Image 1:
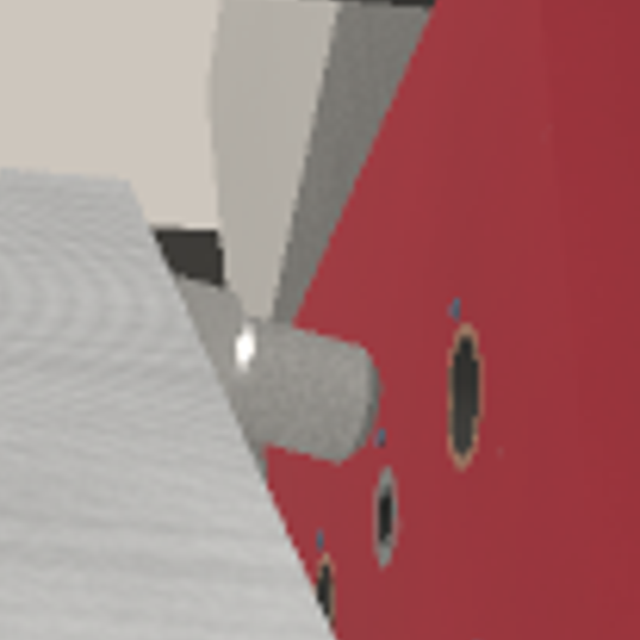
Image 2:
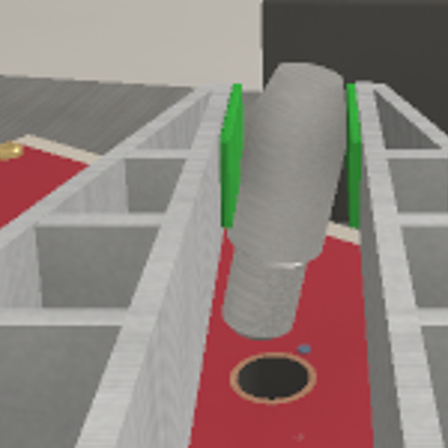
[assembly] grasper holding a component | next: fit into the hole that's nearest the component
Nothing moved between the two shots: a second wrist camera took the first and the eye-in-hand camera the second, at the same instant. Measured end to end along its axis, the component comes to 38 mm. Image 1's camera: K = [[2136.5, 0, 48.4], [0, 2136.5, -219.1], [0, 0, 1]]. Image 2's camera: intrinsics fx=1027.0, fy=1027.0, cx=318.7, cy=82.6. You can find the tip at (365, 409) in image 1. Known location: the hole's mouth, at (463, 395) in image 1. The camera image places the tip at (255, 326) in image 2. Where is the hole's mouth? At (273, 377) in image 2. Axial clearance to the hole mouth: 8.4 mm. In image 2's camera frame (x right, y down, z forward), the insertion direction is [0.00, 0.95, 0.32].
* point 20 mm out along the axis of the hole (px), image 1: (238, 375)
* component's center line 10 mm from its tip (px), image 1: (258, 379)
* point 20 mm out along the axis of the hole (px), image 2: (271, 252)
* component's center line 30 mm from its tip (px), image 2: (298, 131)
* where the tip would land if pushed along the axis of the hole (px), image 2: (256, 377)
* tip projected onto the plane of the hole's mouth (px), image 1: (459, 417)
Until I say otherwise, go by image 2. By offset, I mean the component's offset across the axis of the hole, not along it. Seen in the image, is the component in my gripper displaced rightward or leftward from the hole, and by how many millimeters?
Leftward, 2.3 mm
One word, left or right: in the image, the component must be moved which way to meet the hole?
right
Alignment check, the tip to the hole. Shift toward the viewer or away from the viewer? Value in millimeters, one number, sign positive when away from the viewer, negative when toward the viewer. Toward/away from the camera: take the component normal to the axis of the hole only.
-0.2
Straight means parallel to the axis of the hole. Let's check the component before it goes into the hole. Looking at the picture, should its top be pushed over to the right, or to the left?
Left
